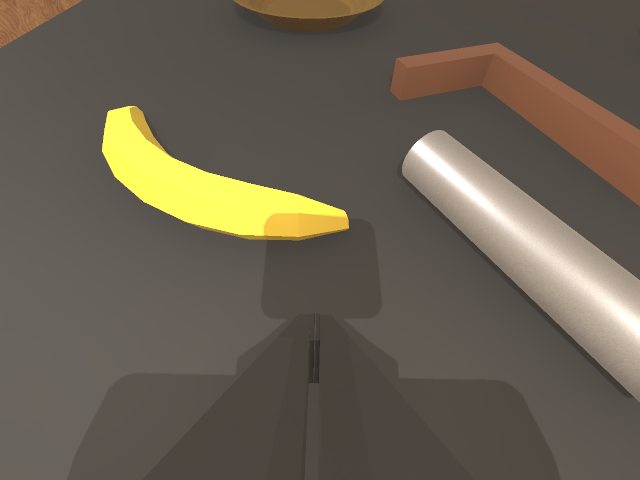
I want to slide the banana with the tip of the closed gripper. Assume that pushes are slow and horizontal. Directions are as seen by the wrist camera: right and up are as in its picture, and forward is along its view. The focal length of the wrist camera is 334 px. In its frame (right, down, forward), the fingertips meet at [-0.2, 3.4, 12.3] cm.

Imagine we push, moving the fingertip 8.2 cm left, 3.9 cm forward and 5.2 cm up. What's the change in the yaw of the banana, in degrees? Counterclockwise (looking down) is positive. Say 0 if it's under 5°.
0

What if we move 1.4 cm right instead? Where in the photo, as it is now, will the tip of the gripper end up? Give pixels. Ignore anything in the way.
[353, 332]

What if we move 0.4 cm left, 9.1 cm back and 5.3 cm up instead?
[259, 41]
